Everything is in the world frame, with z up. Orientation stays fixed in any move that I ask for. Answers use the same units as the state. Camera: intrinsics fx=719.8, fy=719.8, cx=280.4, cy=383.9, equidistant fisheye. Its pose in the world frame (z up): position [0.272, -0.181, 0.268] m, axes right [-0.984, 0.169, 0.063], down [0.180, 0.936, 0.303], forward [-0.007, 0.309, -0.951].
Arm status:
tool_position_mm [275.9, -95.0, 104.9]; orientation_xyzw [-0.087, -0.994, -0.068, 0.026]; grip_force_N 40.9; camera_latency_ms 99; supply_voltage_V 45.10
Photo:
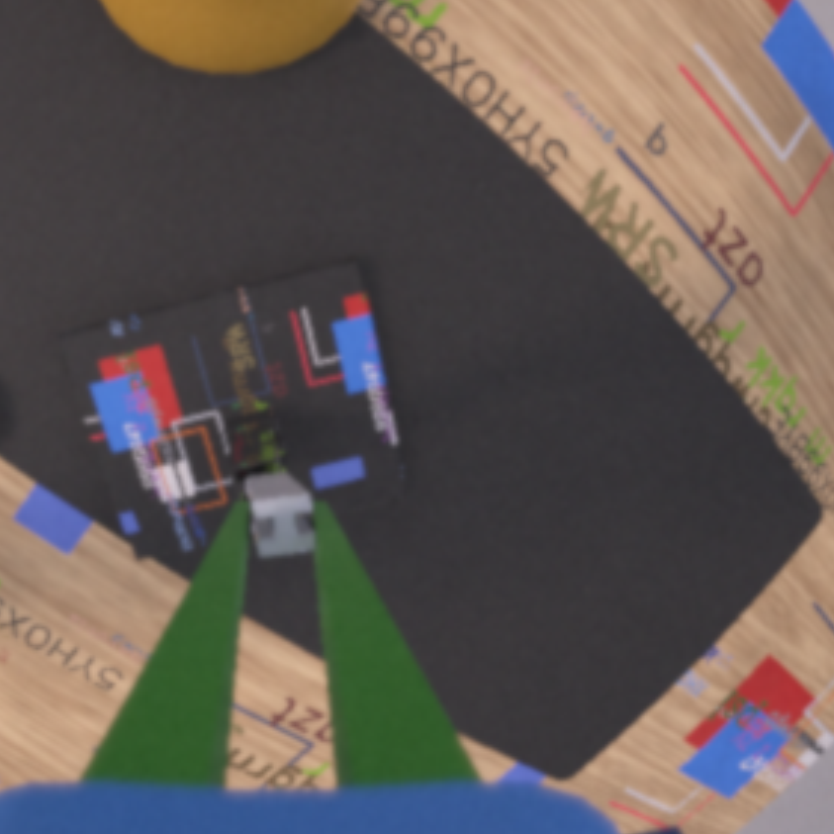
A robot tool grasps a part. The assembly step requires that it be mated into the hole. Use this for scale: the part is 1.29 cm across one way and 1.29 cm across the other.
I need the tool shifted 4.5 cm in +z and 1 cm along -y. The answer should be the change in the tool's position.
[0.0, -10.0, 45.0]
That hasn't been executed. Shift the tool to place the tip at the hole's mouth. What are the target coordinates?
[279.0, -94.8, 95.3]
